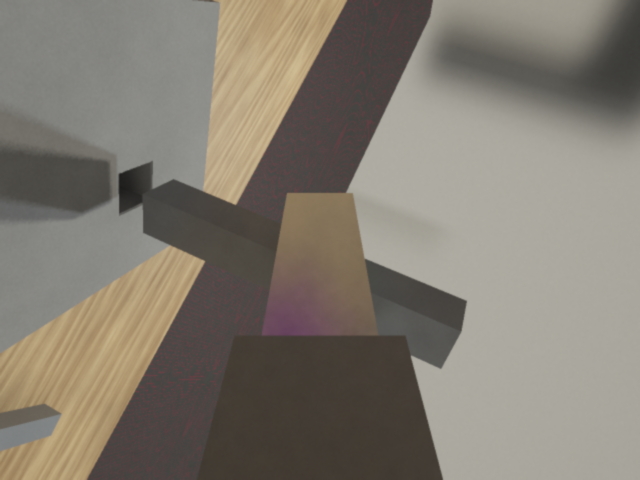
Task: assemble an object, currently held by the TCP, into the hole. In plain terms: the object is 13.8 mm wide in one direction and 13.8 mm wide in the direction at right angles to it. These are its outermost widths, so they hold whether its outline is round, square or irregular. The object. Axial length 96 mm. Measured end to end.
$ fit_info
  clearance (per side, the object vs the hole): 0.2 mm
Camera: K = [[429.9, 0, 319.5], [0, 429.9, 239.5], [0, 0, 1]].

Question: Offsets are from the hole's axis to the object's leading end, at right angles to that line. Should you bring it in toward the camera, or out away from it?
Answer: Out away from it

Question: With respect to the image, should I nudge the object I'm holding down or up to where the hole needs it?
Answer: up

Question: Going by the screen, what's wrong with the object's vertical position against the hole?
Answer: It's low
